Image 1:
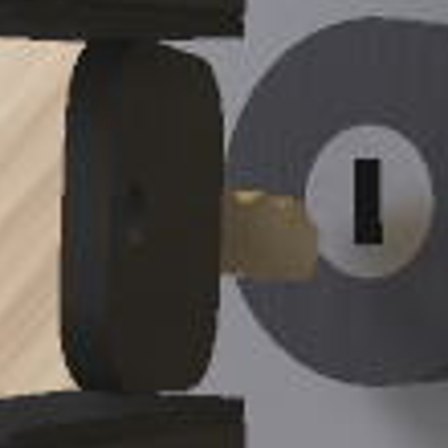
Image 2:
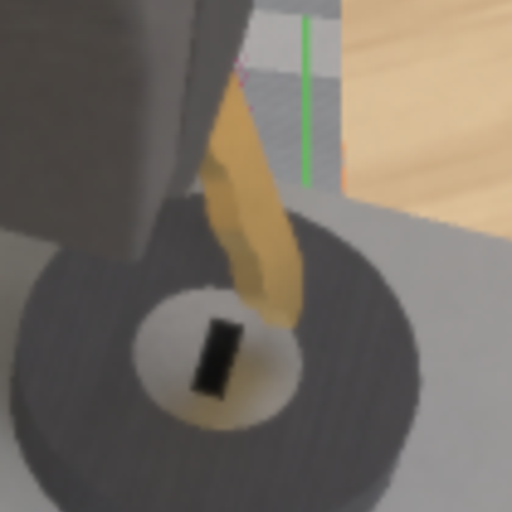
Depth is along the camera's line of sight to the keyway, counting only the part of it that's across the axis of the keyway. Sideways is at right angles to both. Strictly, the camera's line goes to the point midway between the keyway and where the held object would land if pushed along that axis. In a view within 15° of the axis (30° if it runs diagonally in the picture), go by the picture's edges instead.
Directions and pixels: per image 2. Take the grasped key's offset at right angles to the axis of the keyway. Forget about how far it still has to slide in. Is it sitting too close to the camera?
No
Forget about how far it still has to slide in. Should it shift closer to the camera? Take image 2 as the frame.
Yes
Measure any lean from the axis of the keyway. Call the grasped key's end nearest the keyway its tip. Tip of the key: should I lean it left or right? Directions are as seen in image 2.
Left.
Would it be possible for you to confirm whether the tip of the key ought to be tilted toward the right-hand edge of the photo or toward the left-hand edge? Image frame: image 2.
It ought to be tilted toward the left-hand edge.
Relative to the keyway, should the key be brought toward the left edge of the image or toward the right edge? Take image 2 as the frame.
It should be brought toward the left edge.
